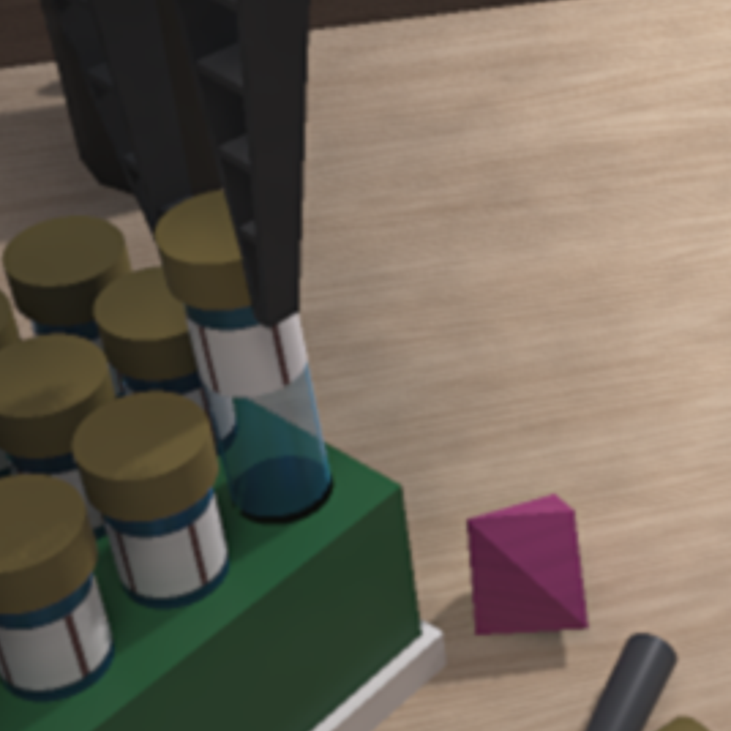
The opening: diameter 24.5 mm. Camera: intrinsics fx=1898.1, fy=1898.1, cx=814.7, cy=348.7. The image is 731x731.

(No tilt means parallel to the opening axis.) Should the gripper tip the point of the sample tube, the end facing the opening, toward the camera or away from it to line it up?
Away from it
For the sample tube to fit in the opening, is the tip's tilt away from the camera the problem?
No
